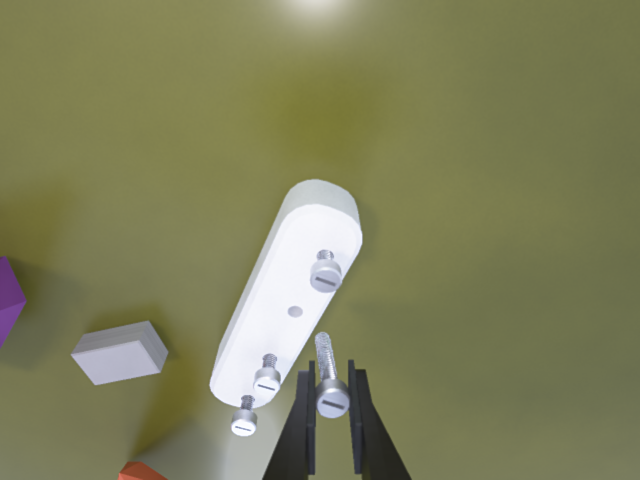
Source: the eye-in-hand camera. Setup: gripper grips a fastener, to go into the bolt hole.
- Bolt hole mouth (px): [295, 311]
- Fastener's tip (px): [322, 338]
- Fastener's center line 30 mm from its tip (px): [332, 399]
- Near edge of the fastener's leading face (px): [322, 331]
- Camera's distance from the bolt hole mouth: 15.1 cm
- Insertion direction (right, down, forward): [-0.01, -0.53, 0.85]
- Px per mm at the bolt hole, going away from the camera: 2.2
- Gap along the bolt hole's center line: 8 mm
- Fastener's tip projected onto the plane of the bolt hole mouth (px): [322, 321]
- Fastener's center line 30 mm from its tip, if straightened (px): [323, 416]
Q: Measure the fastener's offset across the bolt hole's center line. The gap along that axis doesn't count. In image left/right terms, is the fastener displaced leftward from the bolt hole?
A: No
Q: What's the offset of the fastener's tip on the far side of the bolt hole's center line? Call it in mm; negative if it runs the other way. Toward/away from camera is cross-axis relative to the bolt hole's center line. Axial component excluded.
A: 4
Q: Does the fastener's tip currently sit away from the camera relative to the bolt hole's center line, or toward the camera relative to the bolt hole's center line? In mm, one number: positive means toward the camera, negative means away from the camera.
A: -4
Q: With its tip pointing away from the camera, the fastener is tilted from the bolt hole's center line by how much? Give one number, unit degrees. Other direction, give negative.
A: 12
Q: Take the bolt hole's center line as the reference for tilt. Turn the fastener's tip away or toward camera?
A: toward
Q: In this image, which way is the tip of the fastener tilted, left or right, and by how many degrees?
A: Left, 4 degrees
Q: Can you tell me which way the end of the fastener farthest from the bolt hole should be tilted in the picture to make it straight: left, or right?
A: Left
